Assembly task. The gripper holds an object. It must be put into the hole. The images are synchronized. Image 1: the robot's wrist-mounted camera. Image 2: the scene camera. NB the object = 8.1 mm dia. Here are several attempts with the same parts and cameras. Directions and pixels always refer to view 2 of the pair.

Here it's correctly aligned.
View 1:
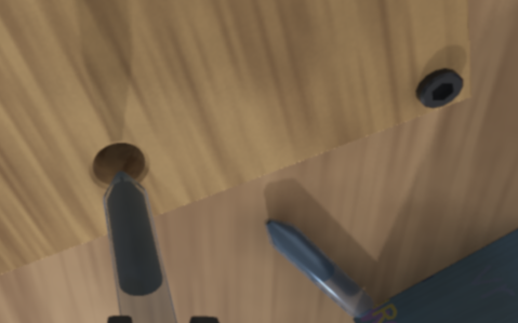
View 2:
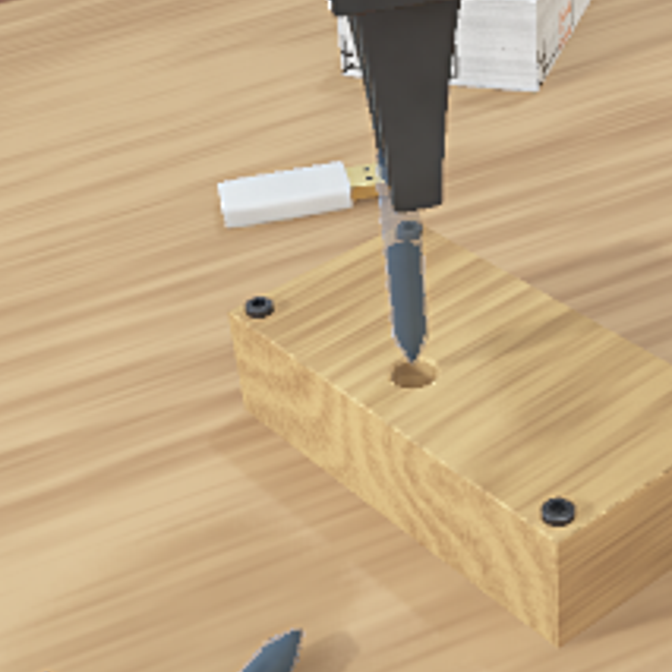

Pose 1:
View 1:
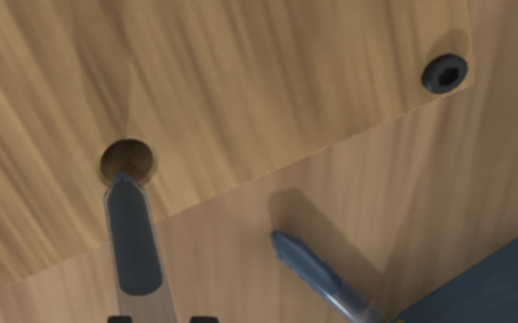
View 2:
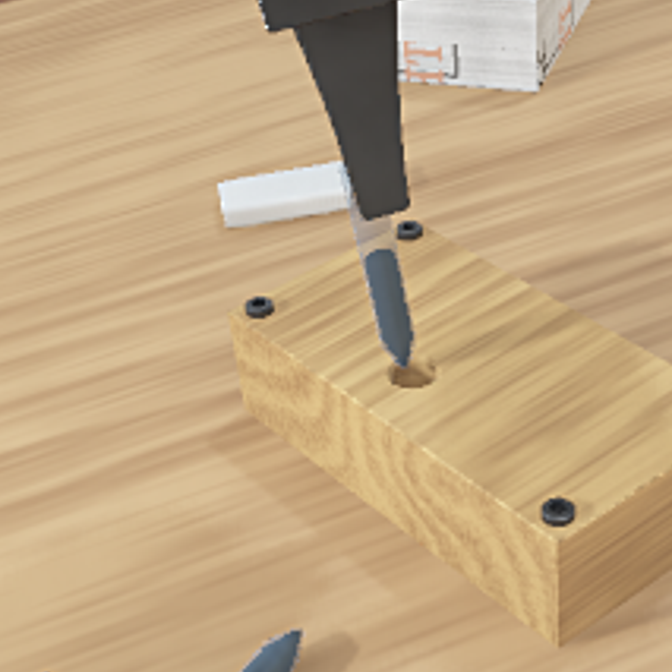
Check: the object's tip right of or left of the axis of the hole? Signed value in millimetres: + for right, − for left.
-2.0
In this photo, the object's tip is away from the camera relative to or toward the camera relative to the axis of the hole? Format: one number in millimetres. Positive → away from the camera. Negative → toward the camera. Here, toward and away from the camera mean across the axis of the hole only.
+0.9
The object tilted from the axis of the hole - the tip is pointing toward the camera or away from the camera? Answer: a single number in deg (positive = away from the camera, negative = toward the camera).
-1
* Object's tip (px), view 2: [404, 367]
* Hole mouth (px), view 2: [413, 371]
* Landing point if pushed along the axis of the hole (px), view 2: [404, 370]
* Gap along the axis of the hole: 0.9 mm

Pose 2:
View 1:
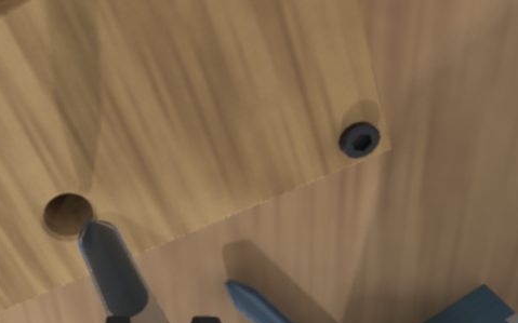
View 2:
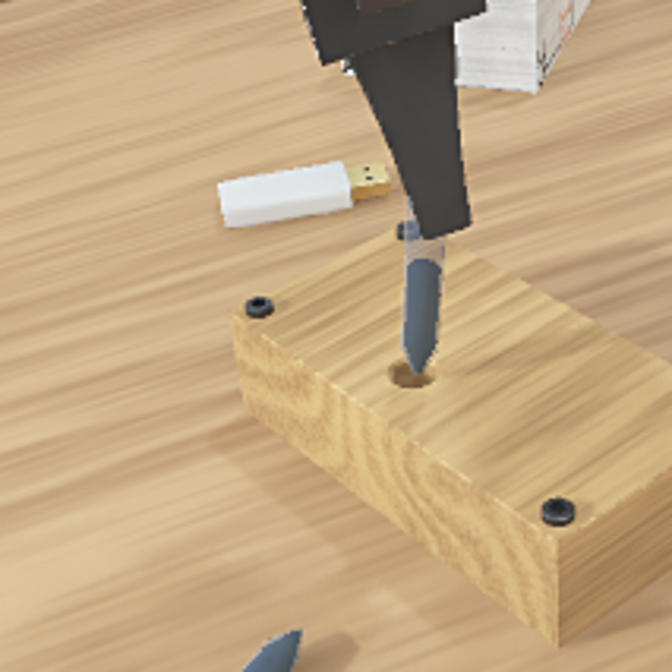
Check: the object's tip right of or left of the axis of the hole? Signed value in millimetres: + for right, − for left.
+0.9
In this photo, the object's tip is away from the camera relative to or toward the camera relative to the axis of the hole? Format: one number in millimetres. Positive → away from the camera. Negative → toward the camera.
-4.2
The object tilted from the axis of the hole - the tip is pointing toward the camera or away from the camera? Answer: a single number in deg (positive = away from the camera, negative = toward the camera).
+6
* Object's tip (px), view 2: [418, 372]
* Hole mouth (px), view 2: [413, 371]
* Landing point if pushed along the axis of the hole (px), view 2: [419, 383]
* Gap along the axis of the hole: 2.8 mm

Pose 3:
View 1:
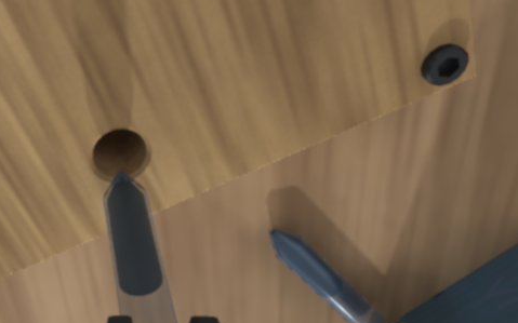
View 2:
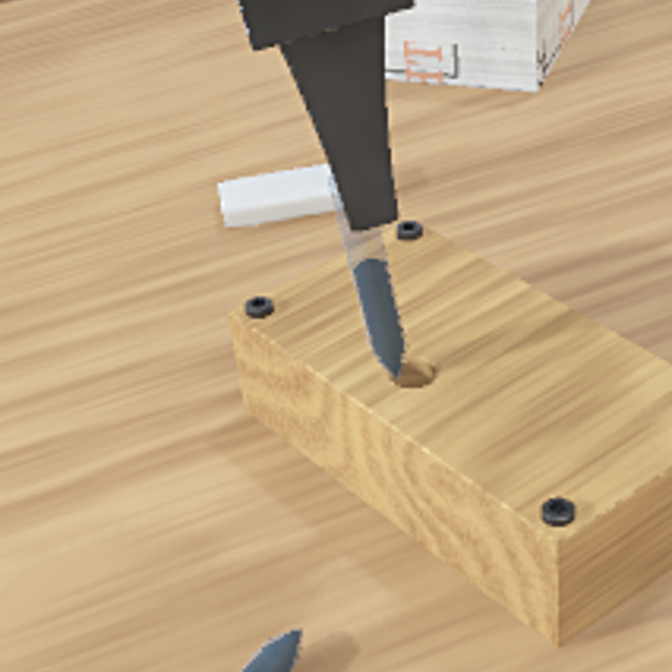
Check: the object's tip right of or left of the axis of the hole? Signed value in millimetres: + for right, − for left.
-4.0
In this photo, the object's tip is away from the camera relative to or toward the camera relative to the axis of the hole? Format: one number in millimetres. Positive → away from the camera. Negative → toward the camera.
-1.1
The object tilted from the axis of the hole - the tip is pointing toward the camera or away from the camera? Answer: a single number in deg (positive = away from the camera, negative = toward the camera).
0
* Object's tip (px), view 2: [396, 375]
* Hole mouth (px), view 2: [413, 371]
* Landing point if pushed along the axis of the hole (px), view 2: [396, 376]
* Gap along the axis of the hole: 0.3 mm
